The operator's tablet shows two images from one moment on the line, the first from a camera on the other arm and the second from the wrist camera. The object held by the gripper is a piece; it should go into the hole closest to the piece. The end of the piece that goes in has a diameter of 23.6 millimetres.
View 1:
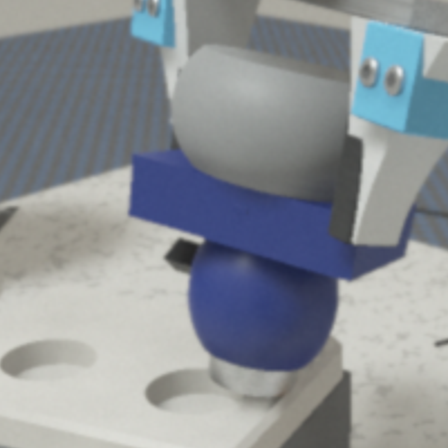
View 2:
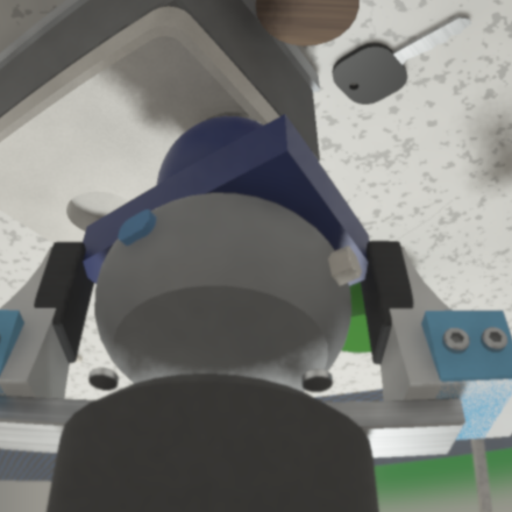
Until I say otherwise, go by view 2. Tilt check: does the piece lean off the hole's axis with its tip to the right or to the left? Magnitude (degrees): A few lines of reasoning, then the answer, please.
Tip at [231, 144]
50 mm back along its center line: [224, 264]
If it were straight, that would be at [228, 292]
The difference has a component of 5.0 px to the left
At about 4.17 px/mm, that's 5.0 / 4.17 = 1.2 mm
Its tail end leans asin(1.2 / 50) = 1° that way, so its tip points to the right
Final answer: right, 1°

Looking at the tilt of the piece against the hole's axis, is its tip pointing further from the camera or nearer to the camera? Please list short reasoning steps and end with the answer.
If it were straight, the piece would be seen about 46° from end-on
It's seen about 34° from end-on
Its tail end leans 46 - 34 = 12° nearer to the camera, so its tip points further from the camera
Final answer: further

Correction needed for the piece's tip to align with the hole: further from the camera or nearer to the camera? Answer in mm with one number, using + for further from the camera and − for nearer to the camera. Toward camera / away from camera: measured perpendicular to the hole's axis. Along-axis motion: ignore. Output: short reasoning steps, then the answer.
View 2: tip at [231, 144], hole at [206, 165]
View 1: tip at [251, 380], hole at [195, 390]
Let g be the gap along the axis, d the offset away from view 2's camera, and s the offset to the right in view 2
s ≈ 7.4 mm
In view 2 it looks -6.7 mm out along the axis: 0.75 g + 0.66 d - 0.02 s = -6.7
In view 1 it looks 1.7 mm out along the axis: 0.89 g - 0.17 d - 0.42 s = 1.7
Solving: g = 2.9 mm, d = -13.2 mm
Final answer: 13.2
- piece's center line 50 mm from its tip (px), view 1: [280, 186]
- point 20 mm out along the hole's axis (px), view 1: [189, 320]
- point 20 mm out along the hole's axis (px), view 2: [203, 215]
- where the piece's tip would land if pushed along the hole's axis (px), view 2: [232, 137]
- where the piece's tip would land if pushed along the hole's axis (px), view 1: [251, 390]

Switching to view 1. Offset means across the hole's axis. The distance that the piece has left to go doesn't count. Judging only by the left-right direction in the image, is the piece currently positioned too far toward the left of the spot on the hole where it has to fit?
No

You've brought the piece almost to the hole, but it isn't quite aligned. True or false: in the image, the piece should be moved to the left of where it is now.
True
